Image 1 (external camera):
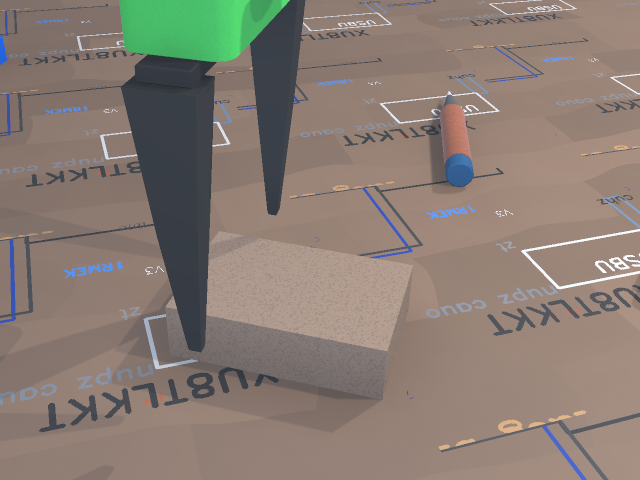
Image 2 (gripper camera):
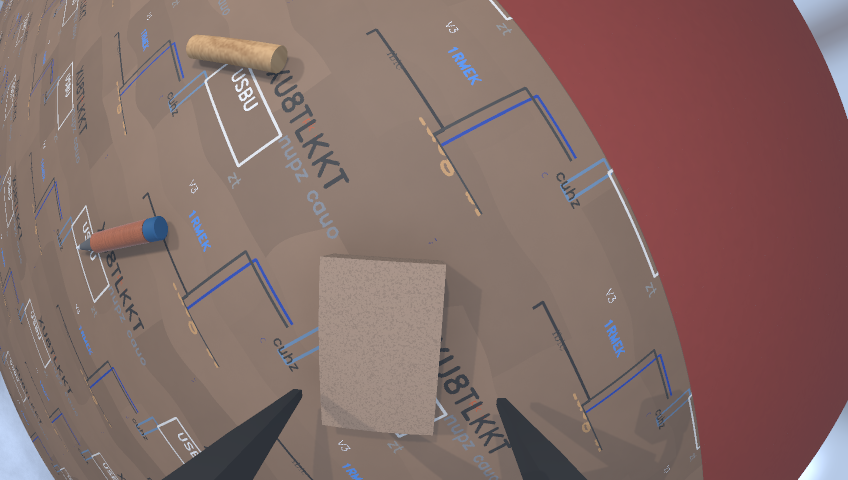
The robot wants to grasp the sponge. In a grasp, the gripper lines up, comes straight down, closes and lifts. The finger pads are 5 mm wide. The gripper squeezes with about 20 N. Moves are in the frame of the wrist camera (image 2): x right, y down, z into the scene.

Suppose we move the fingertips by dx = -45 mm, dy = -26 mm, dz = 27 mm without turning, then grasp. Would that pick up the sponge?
No

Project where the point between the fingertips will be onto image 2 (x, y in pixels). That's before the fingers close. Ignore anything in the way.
(325, 338)

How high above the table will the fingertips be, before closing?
12 mm

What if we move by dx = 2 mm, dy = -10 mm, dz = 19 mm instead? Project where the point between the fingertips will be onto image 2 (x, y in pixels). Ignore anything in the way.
(402, 371)

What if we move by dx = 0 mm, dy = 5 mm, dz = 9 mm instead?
(399, 401)

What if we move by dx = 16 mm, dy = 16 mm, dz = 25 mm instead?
(428, 406)

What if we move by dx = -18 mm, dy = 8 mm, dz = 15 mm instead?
(369, 399)
